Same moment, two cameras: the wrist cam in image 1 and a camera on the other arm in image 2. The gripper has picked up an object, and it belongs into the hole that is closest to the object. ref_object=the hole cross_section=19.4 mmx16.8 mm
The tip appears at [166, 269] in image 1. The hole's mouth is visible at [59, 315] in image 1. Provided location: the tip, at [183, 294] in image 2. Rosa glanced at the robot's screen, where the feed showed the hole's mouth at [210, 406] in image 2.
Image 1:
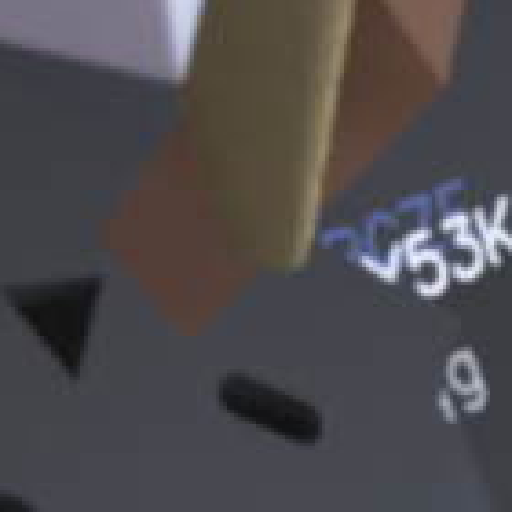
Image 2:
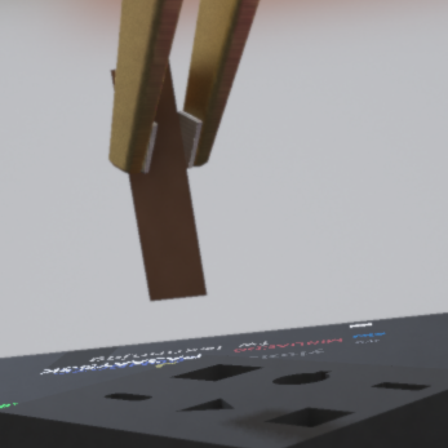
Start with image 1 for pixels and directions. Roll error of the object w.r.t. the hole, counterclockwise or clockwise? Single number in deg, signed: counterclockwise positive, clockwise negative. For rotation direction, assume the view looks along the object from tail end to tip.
1

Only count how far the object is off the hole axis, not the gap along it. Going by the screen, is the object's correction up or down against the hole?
The correction is up on the screen.

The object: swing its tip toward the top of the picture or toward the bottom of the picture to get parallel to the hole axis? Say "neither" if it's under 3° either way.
up

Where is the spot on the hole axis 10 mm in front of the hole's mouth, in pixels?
[76, 297]

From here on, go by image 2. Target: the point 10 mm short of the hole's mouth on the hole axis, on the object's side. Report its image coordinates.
[206, 374]

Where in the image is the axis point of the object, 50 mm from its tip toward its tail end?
[157, 134]

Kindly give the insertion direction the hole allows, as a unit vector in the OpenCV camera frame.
[0.11, 0.99, 0.10]

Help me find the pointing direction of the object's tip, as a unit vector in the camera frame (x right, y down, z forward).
[0.16, 0.97, 0.17]

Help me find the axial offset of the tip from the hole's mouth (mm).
34.6 mm

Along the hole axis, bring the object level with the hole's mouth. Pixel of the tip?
[196, 404]

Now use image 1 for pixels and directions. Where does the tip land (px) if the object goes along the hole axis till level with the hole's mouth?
[96, 333]

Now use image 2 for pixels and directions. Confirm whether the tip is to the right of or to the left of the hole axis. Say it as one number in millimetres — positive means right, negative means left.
-4.2

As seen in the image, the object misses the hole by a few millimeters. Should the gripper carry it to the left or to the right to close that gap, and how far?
To the right, 4.2 mm
